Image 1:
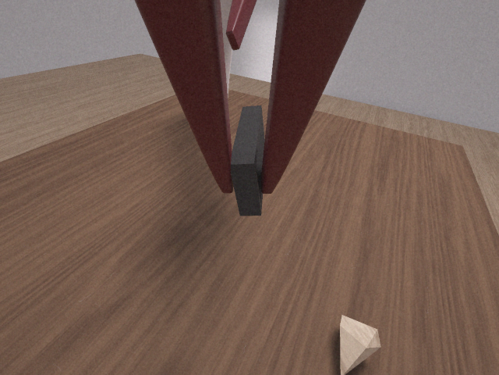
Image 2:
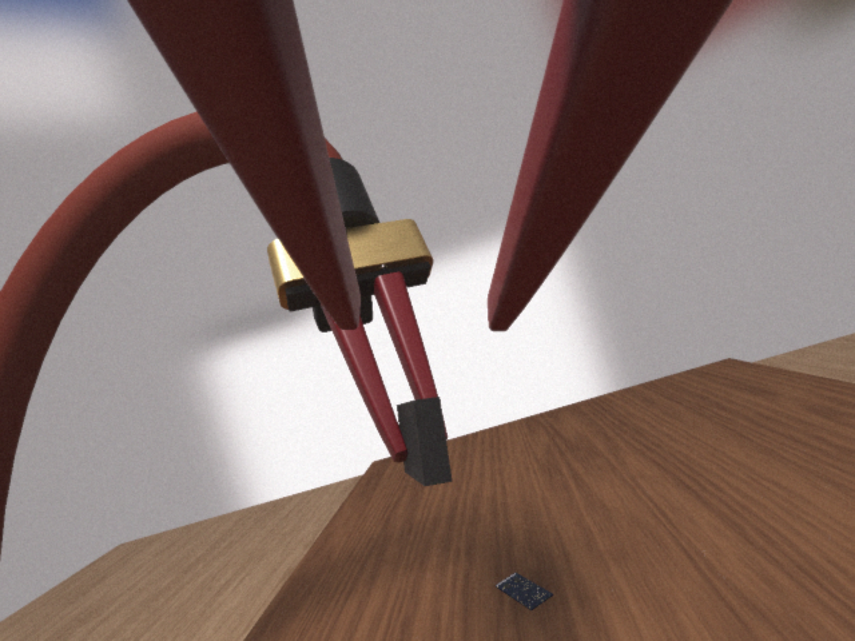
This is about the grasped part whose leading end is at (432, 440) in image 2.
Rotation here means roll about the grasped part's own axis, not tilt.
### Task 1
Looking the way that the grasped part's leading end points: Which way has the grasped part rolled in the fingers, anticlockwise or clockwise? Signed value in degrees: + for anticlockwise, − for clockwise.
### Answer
+8
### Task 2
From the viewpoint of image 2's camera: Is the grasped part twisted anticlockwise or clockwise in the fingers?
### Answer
Clockwise
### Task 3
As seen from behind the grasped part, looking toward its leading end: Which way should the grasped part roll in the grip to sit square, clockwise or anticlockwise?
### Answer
Clockwise
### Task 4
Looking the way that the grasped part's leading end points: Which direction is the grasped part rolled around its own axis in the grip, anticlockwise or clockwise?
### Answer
Anticlockwise
